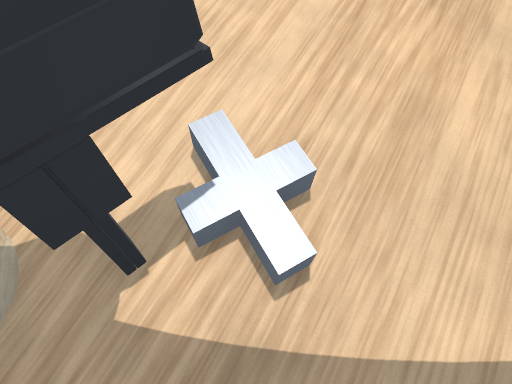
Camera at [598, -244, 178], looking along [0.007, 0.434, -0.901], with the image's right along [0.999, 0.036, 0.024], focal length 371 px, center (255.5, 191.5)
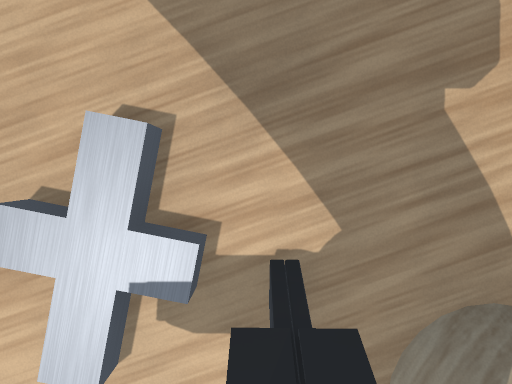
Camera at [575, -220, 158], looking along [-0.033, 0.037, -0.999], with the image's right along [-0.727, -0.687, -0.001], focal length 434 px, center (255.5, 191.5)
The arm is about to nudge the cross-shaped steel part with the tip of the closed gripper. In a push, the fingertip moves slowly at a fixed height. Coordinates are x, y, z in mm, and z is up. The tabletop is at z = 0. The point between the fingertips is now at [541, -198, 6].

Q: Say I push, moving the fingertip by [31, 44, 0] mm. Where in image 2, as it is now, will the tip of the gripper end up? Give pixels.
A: [135, 310]

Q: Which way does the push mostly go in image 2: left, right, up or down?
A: left

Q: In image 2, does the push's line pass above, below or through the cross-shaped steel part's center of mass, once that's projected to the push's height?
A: Below it

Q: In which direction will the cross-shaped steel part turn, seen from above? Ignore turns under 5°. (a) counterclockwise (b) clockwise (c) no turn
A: b
